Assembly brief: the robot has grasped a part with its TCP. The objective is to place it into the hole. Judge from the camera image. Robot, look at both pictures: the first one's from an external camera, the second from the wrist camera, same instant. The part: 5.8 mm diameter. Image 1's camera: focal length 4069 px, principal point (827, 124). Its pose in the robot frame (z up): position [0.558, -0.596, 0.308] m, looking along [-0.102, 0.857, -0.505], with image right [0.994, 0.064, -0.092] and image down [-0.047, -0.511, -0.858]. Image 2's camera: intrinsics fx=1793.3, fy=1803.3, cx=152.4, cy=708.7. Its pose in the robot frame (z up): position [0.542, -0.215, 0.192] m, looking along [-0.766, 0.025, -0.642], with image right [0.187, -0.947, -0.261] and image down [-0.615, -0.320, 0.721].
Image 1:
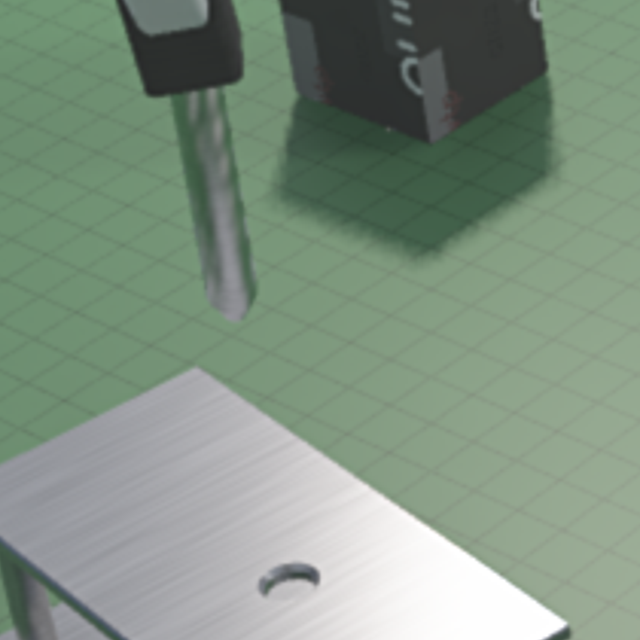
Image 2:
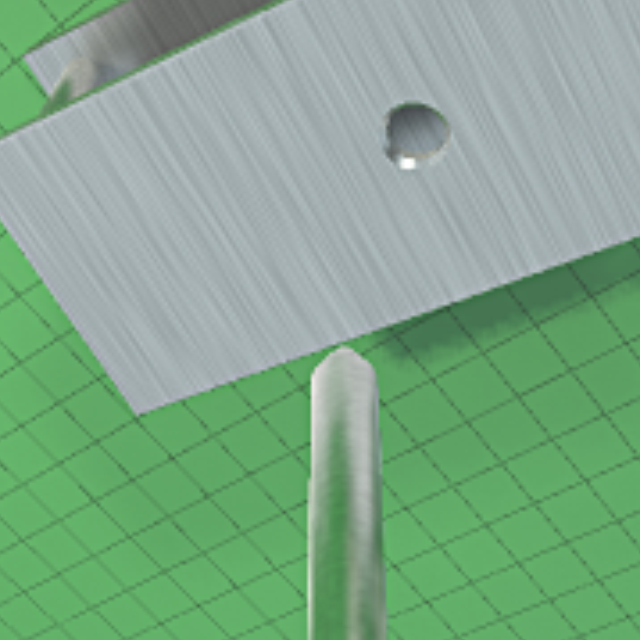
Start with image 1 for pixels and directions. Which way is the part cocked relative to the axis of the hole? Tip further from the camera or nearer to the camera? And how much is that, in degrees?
Further, 12 deg
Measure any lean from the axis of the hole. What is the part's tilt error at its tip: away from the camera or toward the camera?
The tip is off by 12° away from the camera.
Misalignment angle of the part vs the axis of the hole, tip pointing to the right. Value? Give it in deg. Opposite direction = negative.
-1
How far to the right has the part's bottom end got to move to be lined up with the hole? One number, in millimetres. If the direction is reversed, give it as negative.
0.0
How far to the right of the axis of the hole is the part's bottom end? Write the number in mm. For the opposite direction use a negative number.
0.0
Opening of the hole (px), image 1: (289, 581)
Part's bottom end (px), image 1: (236, 314)
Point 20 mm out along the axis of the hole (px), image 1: (261, 442)
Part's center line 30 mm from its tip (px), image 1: (200, 115)
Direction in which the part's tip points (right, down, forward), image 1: [0.03, 0.75, 0.66]
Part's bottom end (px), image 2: (343, 359)
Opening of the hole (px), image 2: (414, 136)
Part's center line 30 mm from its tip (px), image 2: (348, 590)
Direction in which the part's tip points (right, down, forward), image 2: [0.06, -0.72, 0.69]
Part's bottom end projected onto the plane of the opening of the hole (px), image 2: (415, 136)
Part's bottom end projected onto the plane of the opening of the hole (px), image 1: (289, 581)
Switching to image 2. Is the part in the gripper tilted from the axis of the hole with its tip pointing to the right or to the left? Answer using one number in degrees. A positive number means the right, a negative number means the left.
-11
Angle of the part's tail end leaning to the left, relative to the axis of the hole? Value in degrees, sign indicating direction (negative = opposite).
-11
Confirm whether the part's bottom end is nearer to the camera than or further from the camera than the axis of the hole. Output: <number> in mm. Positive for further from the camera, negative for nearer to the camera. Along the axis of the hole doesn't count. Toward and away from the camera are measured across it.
0.0
